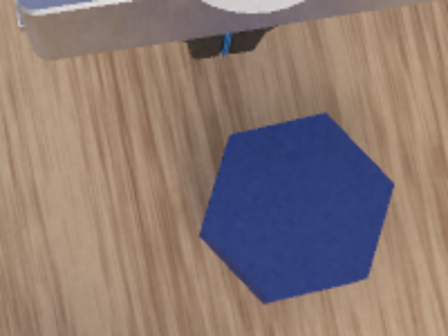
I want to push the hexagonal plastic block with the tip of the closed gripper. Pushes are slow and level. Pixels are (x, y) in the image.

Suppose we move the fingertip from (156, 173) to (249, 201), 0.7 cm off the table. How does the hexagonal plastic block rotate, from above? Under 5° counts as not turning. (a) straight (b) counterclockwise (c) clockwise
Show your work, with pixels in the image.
In the image, it goes mostly right.
The center of mass is at (293, 210).
The push's line passes through the center of mass.
Pushing right, through the center of mass, slides it with almost no turn.
Answer: a
